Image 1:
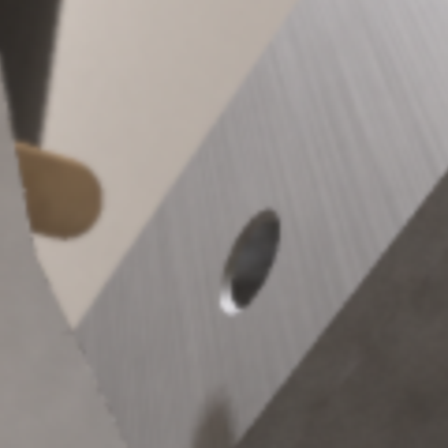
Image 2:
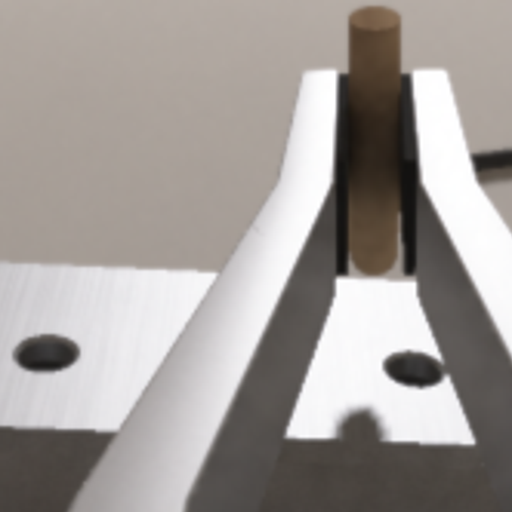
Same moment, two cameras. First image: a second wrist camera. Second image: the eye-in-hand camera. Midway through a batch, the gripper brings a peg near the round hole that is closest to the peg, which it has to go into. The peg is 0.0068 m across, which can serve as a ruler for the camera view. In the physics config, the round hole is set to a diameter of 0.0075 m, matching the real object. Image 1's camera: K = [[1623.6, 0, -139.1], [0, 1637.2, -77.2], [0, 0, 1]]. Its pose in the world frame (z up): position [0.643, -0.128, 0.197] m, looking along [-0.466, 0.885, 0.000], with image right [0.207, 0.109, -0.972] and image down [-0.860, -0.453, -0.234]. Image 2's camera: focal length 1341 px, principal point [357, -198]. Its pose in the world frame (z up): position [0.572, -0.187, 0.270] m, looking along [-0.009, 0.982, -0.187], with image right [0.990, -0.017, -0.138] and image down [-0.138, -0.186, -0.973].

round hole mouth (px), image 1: [249, 261]
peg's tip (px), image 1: [98, 208]
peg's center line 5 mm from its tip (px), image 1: [43, 193]
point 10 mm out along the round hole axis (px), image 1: [136, 207]
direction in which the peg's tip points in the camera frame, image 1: [0.94, 0.29, 0.17]
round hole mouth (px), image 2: [414, 368]
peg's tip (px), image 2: [373, 270]
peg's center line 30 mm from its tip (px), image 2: [374, 78]
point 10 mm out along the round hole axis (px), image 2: [422, 301]
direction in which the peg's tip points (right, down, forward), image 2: [0.00, 0.95, 0.30]
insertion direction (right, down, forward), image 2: [-0.10, 0.98, 0.17]
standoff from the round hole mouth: 9.8 mm
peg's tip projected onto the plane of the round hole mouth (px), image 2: [366, 335]
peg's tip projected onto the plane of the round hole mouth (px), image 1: [201, 257]
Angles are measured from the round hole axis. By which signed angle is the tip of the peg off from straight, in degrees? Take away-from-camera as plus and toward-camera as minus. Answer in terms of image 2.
+8°
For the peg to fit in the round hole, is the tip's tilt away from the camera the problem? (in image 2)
Yes
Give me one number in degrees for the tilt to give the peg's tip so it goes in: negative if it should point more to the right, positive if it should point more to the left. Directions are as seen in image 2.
+5°
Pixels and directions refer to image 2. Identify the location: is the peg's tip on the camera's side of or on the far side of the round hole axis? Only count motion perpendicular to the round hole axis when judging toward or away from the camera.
far side
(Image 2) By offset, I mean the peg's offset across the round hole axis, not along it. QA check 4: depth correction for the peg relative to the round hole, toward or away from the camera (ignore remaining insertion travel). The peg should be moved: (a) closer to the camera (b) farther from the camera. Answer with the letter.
a
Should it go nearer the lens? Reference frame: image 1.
Yes
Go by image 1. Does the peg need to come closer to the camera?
Yes.
